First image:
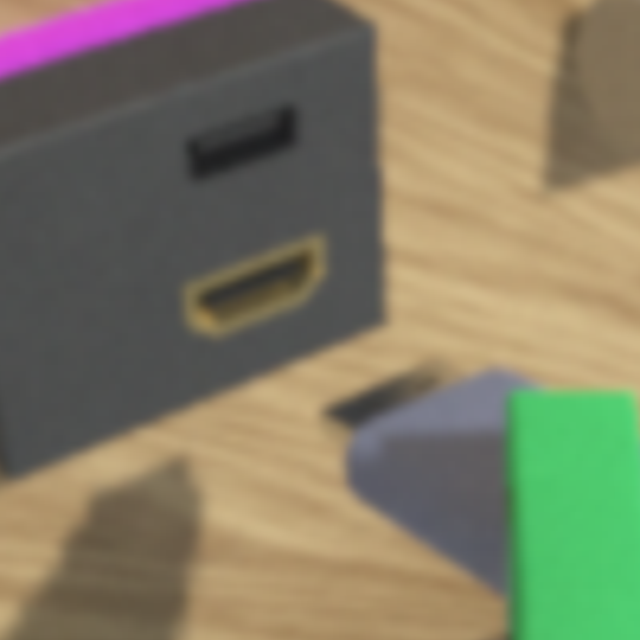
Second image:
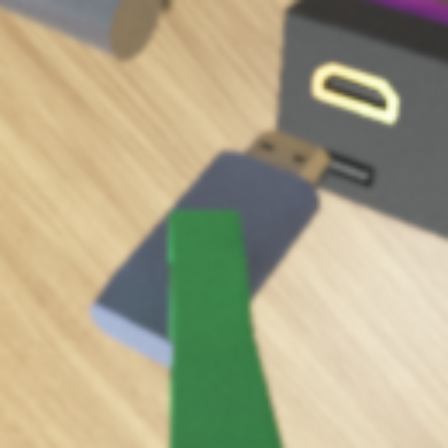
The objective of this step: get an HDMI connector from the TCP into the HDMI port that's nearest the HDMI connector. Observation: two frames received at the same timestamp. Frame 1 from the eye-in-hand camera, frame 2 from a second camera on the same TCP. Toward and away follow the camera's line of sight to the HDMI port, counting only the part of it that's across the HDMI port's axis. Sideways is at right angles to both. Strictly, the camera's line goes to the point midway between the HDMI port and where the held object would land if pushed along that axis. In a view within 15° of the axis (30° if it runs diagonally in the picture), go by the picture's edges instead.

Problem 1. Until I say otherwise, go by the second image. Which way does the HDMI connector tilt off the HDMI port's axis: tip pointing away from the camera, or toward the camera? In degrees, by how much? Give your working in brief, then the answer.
Tip at (296, 146)
30 mm back along its center line: (200, 266)
If it were straight, that would be at (199, 237)
The difference has a component of 23.2 px away from the camera
At about 4.21 px/mm, that's 23.2 / 4.21 = 5.5 mm
Its rear end leans asin(5.5 / 30) = 11° that way, so its tip points toward the camera
Answer: toward, 11 degrees

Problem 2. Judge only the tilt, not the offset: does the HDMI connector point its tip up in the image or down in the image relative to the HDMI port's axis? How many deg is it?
up, 6 degrees

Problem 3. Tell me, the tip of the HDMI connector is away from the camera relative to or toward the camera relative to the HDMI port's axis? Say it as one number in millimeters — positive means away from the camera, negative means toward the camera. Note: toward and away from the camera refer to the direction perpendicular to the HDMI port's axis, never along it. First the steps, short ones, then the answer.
The second image: tip at (296, 146), HDMI port at (355, 90)
The first image: tip at (380, 402), HDMI port at (256, 289)
Let g be the gap along the axis, d the offset away from the second image's camera, and s the offset downward in the second image
s ≈ -0.1 mm
In the second image it looks 14.0 mm out along the axis: 0.59 g + 0.8 d = 14.0
In the first image it looks 16.3 mm out along the axis: 0.68 g - 0.28 d - 0.68 s = 16.3
Solving: g = 23.8 mm, d = -0.1 mm
Answer: -0.1
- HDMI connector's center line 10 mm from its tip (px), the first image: (438, 436)
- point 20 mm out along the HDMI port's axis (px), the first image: (358, 381)
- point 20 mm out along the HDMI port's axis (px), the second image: (306, 137)
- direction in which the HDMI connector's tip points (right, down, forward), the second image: [0.59, -0.63, 0.50]
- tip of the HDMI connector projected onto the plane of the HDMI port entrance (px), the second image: (355, 89)
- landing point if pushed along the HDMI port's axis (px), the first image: (256, 291)

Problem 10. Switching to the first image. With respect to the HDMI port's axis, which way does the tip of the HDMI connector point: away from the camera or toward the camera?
away

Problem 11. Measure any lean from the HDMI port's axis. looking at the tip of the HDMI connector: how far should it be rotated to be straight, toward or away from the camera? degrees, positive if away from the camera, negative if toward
-10°
